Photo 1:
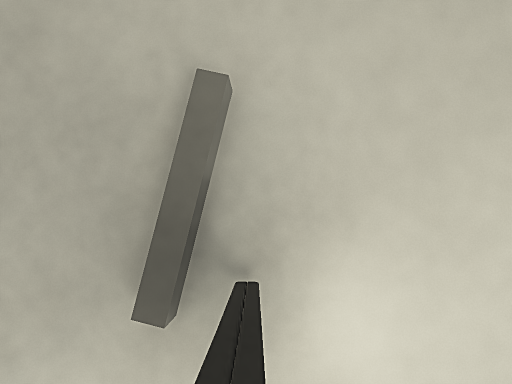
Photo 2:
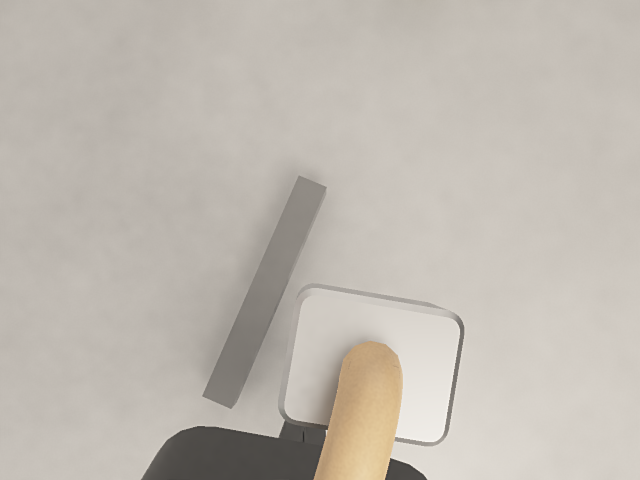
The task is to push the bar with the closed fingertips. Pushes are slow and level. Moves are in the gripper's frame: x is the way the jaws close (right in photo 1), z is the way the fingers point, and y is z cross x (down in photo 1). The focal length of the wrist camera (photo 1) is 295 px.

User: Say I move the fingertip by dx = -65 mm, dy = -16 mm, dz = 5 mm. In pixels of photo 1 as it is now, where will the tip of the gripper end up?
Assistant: [131, 251]

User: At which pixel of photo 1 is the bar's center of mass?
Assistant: [186, 195]

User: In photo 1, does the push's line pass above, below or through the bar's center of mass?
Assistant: Below it

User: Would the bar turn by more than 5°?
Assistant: Yes

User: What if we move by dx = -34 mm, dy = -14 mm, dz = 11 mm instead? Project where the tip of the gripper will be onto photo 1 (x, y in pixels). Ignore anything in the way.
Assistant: [189, 252]

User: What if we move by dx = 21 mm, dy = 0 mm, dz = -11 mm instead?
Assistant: [286, 296]

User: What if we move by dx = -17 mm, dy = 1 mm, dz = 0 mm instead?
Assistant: [215, 286]
